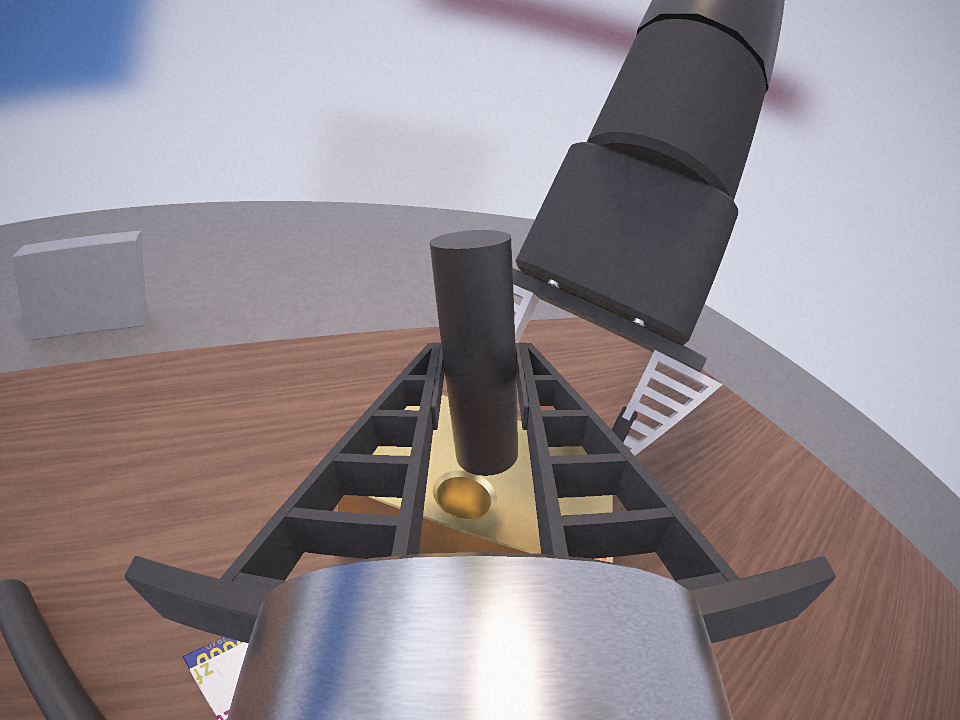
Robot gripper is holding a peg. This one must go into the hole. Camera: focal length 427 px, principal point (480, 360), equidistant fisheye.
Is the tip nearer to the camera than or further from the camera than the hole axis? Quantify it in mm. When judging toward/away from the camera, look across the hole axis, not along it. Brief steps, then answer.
Tip at (487, 454), hole at (465, 494)
Gap along the axis ≈ 28.4 mm
Pushed straight in, it lands at (469, 503)
Its miss has a component of 7.7 px nearer to the camera
Scale that way ≈ 1.79 px/mm
Offset = 7.7 / 1.79 = 4.3 mm
So: 4.3 mm nearer
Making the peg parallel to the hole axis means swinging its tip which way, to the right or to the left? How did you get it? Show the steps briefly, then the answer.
Tip at (487, 454)
50 mm back along its center line: (477, 327)
If it were straight, that would be at (527, 332)
The difference has a component of 49.3 px to the left
At about 3.36 px/mm, that's 49.3 / 3.36 = 14.7 mm
Its upper end leans asin(14.7 / 50) = 17° that way, so its tip points to the right
So: Left
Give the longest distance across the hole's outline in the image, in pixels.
56
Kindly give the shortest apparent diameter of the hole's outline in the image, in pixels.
40
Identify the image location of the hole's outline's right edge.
(491, 502)
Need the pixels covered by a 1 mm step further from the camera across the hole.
1.8
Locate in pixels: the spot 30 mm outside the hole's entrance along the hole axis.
(482, 441)
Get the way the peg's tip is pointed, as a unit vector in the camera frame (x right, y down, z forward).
[0.07, 0.87, 0.48]
